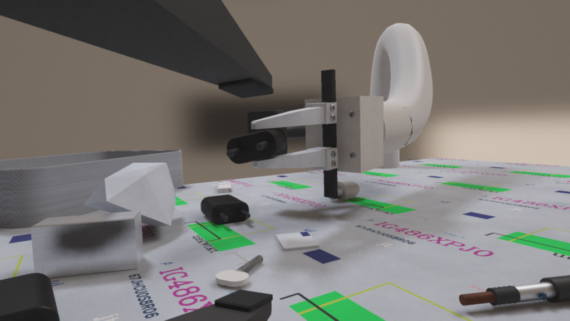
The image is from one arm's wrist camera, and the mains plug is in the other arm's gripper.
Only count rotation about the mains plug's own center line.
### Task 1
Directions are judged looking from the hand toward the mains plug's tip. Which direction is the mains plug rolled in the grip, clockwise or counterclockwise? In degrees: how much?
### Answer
clockwise, 12°
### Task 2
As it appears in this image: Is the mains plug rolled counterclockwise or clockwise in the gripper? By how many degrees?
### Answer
counterclockwise, 12°
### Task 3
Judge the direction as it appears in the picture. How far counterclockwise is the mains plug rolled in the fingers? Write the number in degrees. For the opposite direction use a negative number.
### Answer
+12
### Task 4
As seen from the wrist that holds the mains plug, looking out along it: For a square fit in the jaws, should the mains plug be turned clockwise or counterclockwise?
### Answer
counterclockwise
